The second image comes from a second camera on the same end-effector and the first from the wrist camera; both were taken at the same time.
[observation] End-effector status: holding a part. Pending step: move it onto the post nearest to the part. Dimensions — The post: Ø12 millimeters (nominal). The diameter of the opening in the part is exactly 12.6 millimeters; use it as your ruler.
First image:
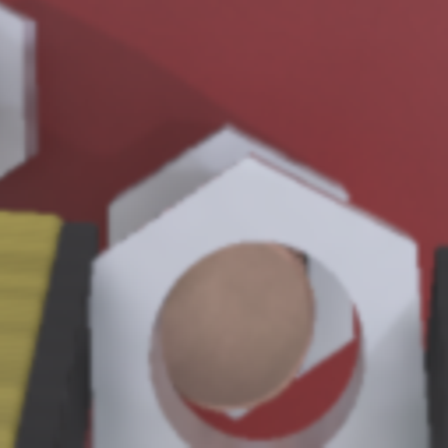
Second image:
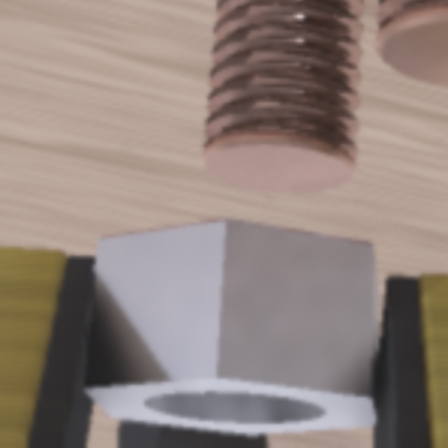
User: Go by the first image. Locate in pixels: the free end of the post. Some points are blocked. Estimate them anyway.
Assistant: (228, 319)
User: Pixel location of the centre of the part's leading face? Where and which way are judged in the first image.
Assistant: (260, 333)
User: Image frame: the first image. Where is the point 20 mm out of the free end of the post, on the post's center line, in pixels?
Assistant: (225, 369)
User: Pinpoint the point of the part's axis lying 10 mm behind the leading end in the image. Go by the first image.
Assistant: (257, 354)
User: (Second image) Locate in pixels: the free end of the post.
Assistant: (278, 169)
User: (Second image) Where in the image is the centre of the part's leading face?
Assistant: (243, 258)
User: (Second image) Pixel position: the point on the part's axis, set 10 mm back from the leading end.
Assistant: (235, 405)
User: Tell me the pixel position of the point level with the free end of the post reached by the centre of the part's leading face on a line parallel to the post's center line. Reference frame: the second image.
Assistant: (250, 168)
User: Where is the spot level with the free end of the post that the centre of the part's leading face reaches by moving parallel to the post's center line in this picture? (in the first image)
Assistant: (259, 319)
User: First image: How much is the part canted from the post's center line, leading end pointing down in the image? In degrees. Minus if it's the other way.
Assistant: 2
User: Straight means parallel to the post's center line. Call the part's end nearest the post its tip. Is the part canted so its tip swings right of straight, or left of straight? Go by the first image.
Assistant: Right
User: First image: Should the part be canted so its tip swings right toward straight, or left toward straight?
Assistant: Left
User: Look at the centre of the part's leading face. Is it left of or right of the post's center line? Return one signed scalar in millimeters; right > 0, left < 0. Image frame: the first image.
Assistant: 2.1
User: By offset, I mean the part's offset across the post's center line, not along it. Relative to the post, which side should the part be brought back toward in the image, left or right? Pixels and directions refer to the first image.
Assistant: Left
